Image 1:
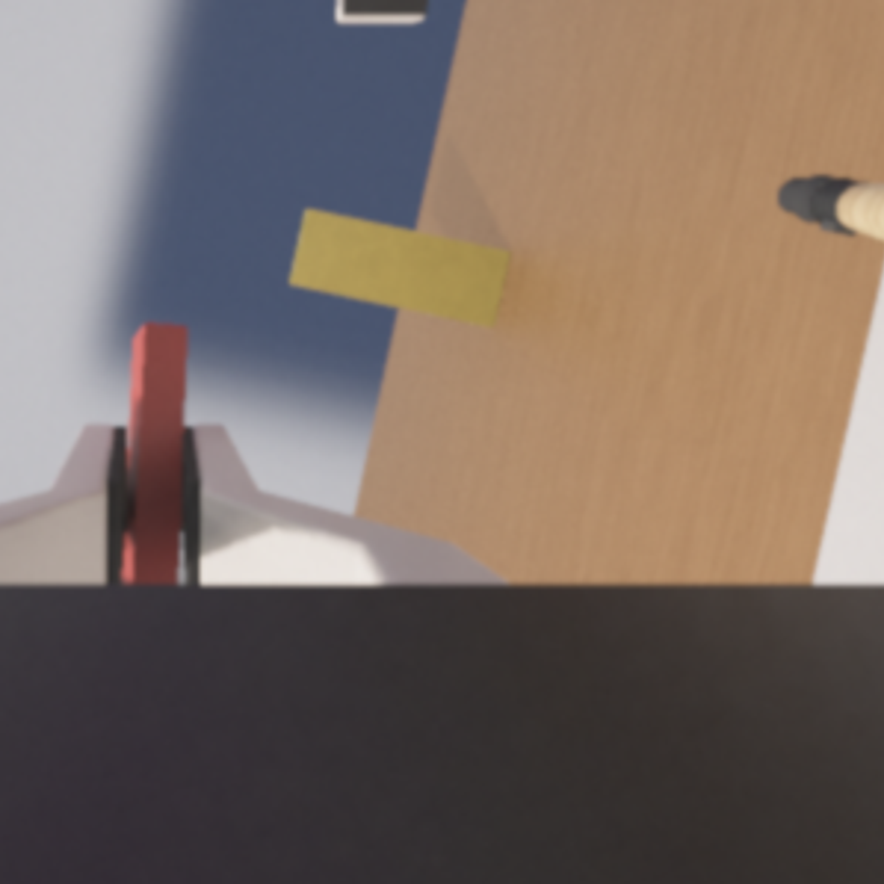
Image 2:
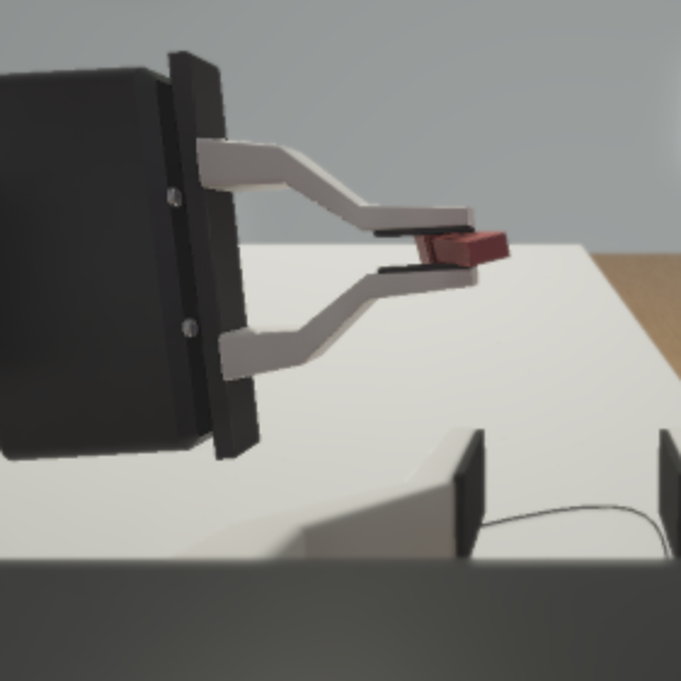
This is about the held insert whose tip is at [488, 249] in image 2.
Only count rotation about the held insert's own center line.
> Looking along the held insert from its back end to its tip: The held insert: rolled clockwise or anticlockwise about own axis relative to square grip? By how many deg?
Clockwise, 10°

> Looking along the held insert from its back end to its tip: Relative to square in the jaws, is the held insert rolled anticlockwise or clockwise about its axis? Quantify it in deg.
Clockwise, 10°
